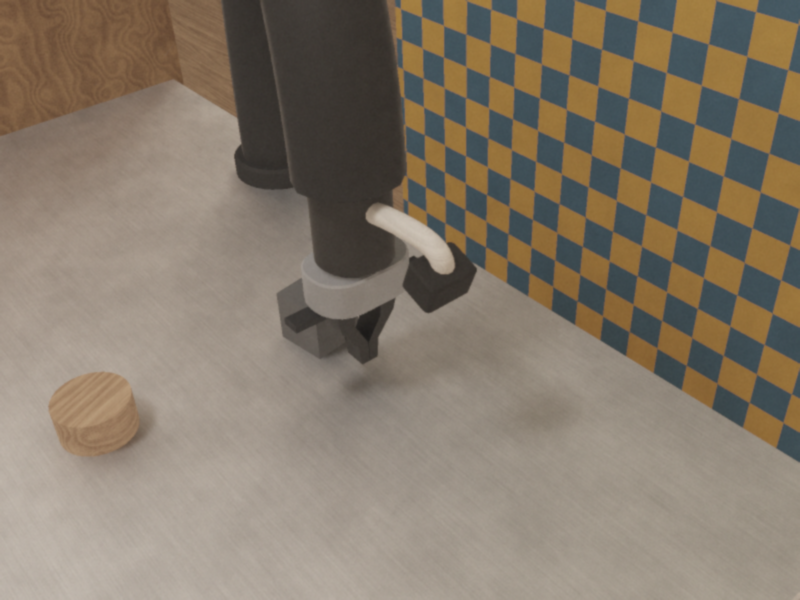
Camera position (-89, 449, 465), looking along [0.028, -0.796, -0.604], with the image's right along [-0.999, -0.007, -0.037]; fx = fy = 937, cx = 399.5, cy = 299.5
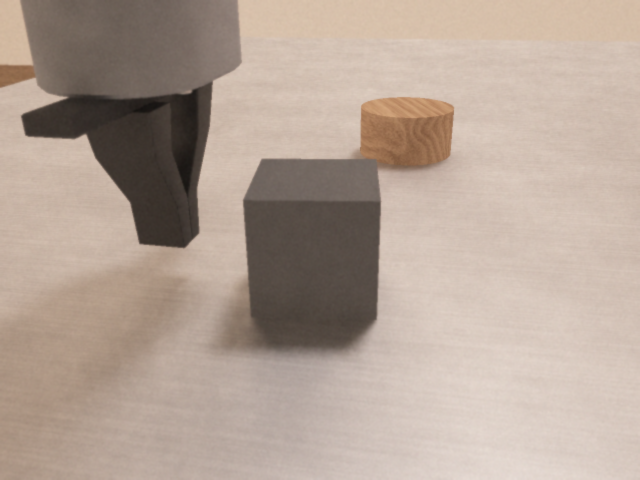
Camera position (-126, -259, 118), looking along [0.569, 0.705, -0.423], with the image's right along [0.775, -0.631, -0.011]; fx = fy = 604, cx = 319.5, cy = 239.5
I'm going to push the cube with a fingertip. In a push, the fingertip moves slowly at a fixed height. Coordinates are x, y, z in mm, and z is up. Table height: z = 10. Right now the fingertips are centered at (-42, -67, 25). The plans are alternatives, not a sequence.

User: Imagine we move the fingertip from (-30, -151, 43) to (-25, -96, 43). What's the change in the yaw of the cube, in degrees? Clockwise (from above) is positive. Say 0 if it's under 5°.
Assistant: 34

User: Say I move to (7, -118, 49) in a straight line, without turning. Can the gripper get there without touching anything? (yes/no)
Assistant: no

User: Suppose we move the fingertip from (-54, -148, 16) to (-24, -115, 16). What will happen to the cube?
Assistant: It slides, and turns clockwise by about 10° (seen from above).

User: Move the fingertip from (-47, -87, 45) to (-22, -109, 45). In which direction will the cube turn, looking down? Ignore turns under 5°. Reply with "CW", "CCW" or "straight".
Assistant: CCW

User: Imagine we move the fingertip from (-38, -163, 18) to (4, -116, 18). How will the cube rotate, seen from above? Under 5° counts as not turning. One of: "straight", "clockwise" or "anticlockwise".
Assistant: anticlockwise

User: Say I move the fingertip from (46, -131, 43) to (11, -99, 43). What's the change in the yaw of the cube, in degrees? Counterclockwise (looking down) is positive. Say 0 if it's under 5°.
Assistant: 31
